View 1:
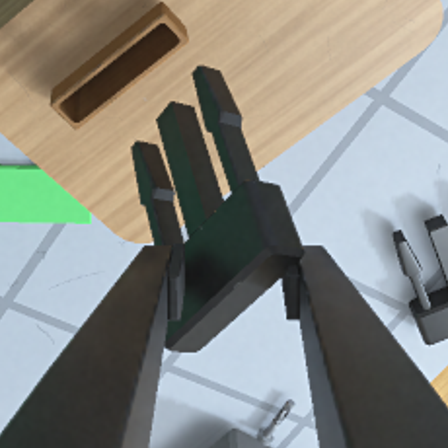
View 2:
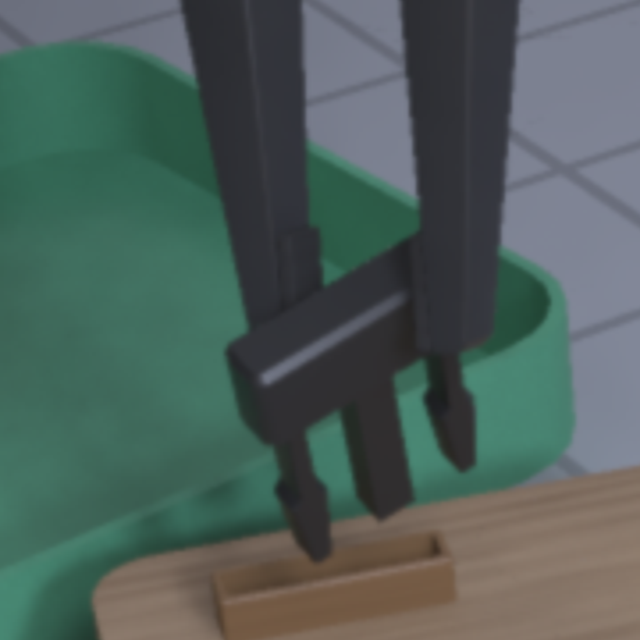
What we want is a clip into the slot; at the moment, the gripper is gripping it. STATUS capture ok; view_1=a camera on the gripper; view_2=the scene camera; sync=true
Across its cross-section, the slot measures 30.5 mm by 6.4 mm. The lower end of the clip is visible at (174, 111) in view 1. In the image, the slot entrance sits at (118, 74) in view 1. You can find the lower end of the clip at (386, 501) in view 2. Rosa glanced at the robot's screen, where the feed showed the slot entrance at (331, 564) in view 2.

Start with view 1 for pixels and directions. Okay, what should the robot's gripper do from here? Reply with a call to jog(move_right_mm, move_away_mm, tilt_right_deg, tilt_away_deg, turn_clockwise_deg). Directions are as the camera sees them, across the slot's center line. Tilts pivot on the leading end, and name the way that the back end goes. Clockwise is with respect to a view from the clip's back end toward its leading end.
jog(-10.9, -2.6, -8, -21, 21)

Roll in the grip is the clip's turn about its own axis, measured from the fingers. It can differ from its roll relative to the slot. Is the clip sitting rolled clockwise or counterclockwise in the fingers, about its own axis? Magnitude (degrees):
36° clockwise
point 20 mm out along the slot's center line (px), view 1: (119, 119)
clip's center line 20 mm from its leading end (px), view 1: (197, 190)
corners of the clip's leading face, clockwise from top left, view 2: (292, 539), (454, 438), (478, 463), (316, 565)
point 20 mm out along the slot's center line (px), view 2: (317, 442)
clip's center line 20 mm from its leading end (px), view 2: (369, 413)
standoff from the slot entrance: 13.9 mm
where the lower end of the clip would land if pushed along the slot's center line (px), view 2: (395, 586)
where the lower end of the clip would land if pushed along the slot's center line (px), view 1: (169, 80)
